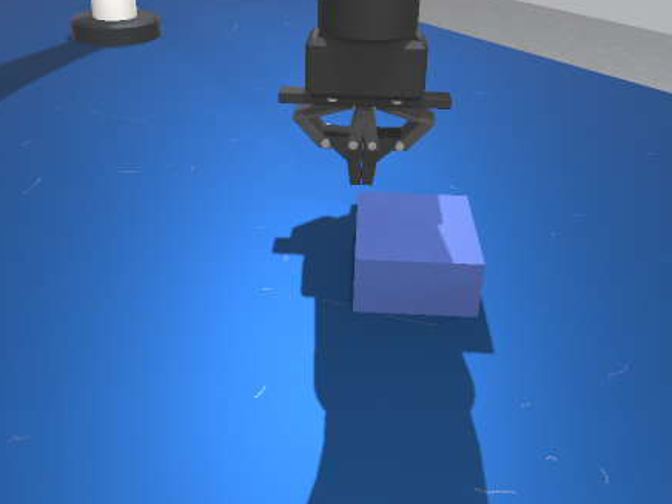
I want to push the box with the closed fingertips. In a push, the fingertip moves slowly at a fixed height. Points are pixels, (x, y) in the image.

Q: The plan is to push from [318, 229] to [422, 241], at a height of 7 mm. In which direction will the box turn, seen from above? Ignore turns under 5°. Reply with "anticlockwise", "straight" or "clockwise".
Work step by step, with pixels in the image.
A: In the image, it goes mostly right.
The center of mass is at [413, 249]. Projected to the push's height, it's at [412, 262].
The push's line passes above the center of mass.
Pushing right, above the center of mass, turns it clockwise.
Answer: clockwise
